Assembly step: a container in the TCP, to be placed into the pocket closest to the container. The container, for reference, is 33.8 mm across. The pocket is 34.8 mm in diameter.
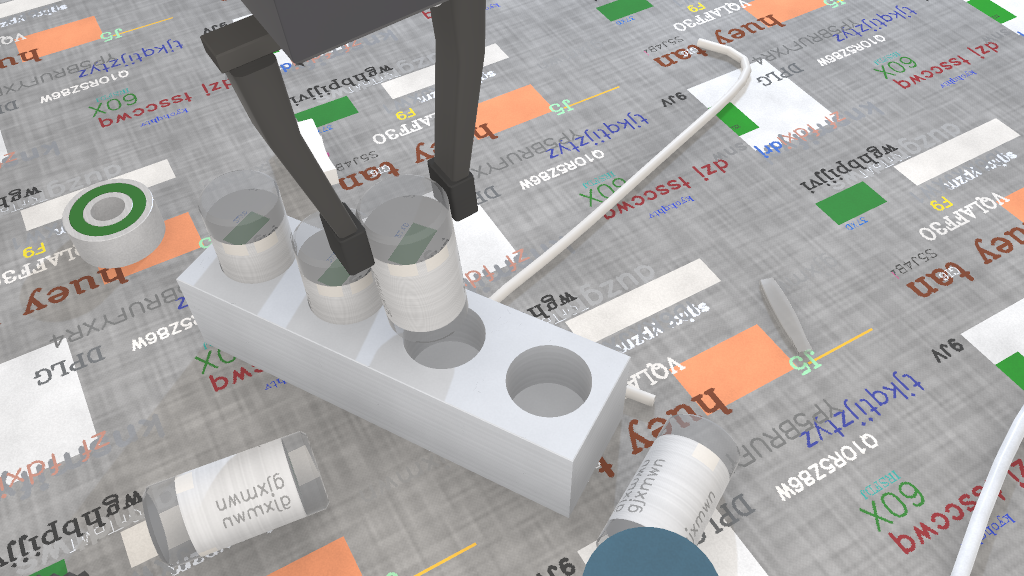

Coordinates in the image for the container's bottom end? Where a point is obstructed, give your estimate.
[428, 311]
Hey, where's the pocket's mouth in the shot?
[444, 334]
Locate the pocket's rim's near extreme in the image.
[448, 368]
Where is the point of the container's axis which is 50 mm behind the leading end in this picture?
[408, 234]
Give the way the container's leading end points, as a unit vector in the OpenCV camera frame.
[0.07, 0.60, 0.80]
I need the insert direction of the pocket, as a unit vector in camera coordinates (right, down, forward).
[0.02, 0.64, 0.77]
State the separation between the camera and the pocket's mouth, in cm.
38.0 cm
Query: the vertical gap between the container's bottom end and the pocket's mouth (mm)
8.5 mm
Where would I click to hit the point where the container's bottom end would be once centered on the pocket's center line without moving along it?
[442, 322]
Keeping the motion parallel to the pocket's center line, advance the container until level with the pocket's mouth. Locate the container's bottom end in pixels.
[430, 324]
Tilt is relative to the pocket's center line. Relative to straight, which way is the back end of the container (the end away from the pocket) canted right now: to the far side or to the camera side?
Camera side
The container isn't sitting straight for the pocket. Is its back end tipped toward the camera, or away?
Toward
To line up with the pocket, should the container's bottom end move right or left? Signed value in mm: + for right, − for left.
5.2
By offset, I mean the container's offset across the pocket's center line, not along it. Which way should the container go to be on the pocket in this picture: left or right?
right
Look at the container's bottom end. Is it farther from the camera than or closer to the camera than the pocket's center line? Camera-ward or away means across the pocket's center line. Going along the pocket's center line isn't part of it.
farther
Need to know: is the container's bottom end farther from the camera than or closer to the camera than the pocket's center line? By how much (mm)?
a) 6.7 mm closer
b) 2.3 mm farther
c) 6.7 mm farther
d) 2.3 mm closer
c
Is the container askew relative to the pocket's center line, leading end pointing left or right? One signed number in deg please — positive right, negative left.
4
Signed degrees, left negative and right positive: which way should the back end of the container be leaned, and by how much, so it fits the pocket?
+4°
